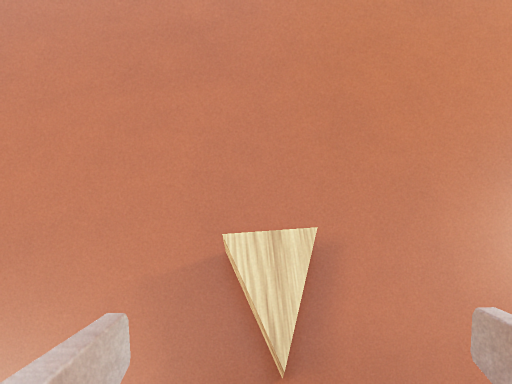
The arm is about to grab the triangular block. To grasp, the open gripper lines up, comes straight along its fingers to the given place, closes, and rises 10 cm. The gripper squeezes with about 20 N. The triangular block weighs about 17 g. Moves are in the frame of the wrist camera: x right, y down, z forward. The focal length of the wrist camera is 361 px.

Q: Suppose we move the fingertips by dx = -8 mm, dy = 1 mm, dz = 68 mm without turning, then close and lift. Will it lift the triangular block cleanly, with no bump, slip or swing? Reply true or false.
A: true

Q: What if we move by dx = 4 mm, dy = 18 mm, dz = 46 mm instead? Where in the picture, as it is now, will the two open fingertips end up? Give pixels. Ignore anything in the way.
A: (179, 337) and (412, 333)

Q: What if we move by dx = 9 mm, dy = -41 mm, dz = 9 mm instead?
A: (170, 190) and (484, 184)

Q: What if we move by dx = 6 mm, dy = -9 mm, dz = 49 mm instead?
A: (185, 268) and (413, 264)
